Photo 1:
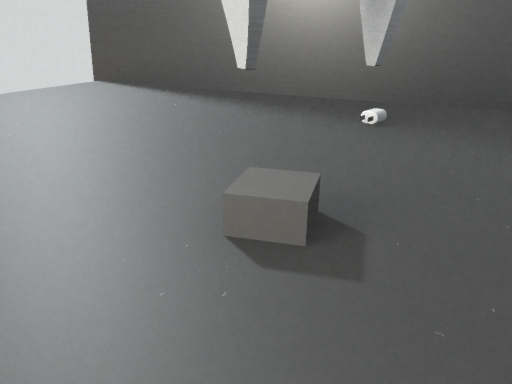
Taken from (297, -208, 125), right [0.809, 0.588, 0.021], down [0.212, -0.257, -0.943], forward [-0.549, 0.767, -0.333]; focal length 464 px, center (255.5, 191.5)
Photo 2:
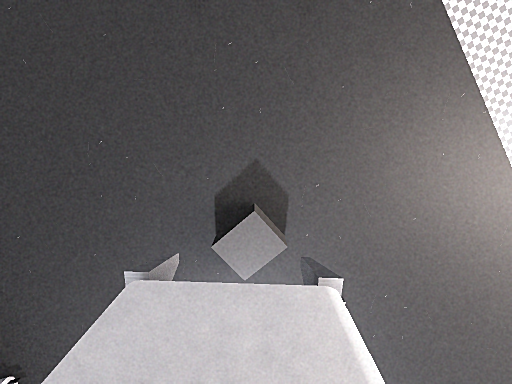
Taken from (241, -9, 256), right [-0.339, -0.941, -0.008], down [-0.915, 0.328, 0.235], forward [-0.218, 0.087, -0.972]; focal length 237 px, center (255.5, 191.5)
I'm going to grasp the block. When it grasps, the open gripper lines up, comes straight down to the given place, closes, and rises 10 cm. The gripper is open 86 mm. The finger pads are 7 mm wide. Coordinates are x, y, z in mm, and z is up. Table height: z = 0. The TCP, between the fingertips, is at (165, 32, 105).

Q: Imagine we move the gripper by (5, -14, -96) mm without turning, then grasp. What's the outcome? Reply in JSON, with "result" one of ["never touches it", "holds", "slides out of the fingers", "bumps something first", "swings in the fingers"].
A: {"result": "slides out of the fingers"}
